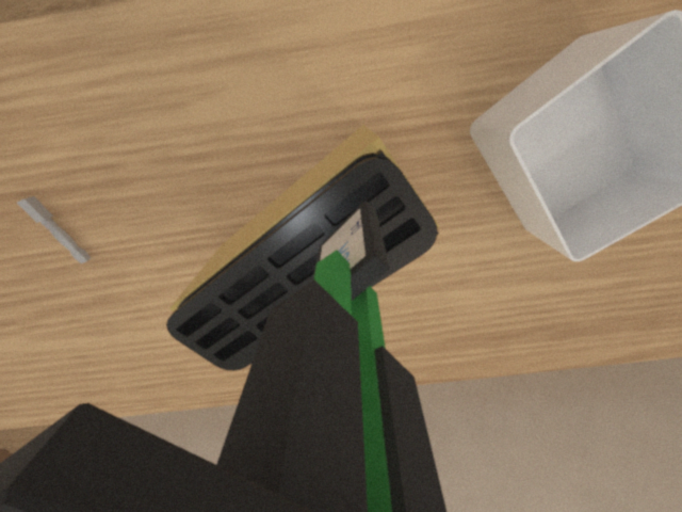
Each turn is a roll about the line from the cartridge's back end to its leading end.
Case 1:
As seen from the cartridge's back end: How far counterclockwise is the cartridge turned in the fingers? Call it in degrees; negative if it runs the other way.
+9
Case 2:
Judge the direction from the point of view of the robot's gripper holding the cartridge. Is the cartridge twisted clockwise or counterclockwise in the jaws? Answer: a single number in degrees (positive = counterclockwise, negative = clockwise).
+9
